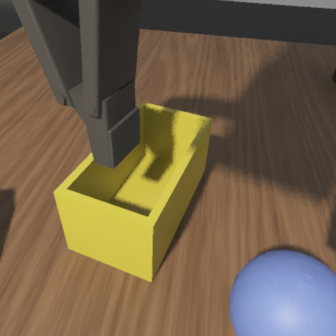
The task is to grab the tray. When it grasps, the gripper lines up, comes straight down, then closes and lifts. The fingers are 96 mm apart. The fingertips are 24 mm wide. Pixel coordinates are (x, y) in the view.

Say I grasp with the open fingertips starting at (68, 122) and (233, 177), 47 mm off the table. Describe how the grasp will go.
The fingers miss it, and close on air.
